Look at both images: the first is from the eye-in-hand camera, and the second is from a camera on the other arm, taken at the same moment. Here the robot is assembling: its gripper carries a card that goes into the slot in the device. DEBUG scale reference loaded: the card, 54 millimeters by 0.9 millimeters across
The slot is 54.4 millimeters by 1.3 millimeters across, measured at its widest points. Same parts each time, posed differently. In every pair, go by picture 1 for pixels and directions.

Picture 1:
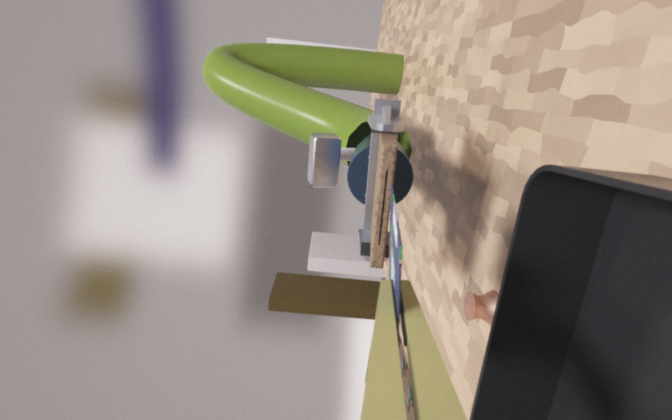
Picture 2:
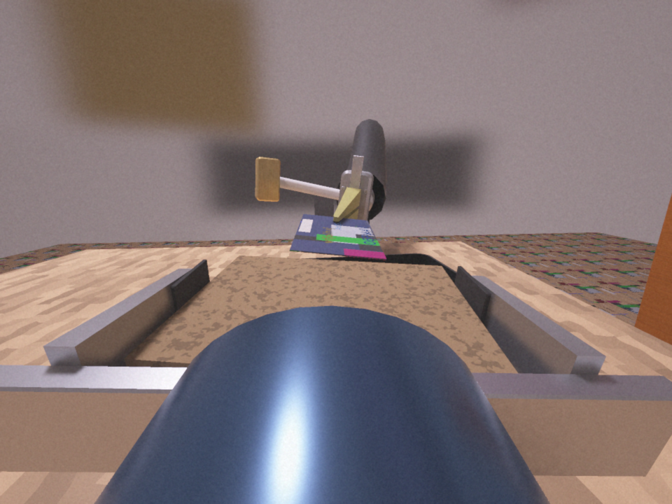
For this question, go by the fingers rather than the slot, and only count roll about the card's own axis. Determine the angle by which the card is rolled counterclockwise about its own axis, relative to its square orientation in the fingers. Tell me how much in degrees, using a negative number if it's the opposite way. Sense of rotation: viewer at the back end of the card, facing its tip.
-0.3
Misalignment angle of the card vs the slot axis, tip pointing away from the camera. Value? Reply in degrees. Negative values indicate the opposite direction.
5.4
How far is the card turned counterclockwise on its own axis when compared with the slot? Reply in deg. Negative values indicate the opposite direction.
4.6
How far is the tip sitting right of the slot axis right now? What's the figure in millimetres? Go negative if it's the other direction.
3.8
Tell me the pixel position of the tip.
[390, 228]
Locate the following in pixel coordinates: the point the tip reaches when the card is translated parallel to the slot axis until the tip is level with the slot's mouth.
[388, 209]

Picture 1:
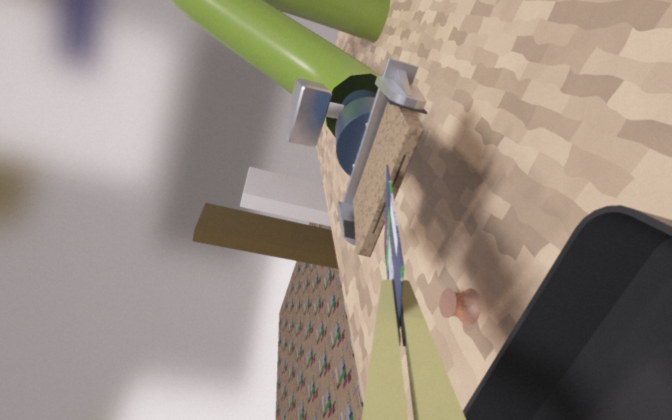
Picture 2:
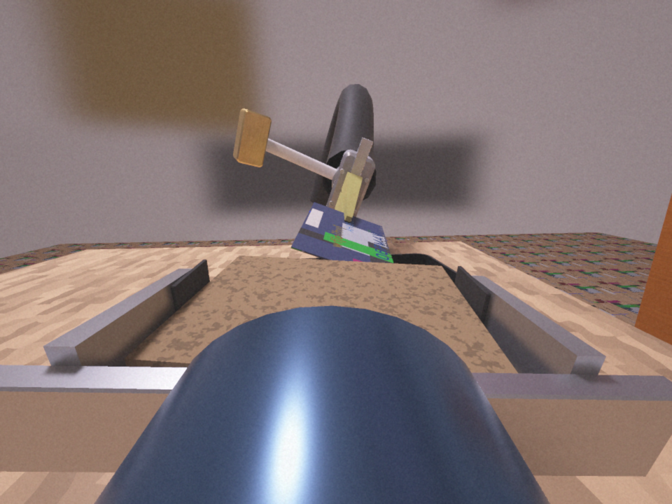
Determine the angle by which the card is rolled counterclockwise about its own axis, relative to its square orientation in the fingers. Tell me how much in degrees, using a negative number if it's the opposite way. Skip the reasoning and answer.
0.0
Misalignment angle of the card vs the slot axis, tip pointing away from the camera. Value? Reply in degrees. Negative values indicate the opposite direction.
2.9
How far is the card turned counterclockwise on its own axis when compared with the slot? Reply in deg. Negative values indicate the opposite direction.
17.7
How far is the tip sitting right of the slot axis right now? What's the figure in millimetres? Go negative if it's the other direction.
-2.6
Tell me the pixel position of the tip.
[385, 207]
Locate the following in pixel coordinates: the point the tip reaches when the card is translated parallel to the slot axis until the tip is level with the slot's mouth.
[385, 204]

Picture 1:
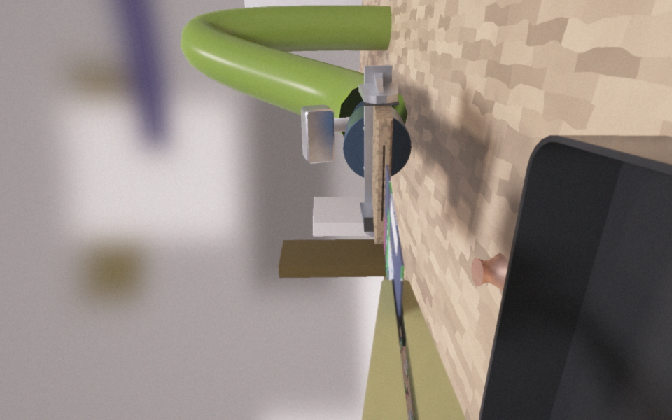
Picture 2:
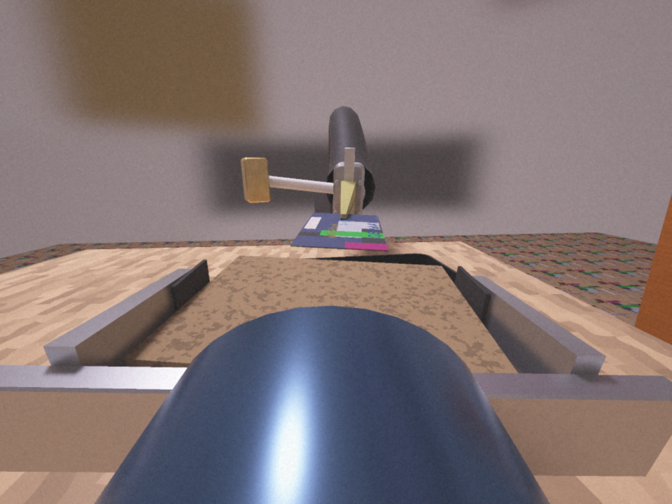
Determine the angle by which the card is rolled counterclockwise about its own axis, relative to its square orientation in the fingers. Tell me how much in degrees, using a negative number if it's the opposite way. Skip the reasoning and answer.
0.0
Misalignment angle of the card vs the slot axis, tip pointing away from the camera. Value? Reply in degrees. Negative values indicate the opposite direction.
0.0
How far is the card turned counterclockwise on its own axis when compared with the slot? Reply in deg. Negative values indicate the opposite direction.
0.0
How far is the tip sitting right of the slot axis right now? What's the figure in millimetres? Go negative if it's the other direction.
0.0
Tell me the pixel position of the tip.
[385, 207]
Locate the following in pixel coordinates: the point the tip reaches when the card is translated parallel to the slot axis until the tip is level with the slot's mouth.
[383, 185]
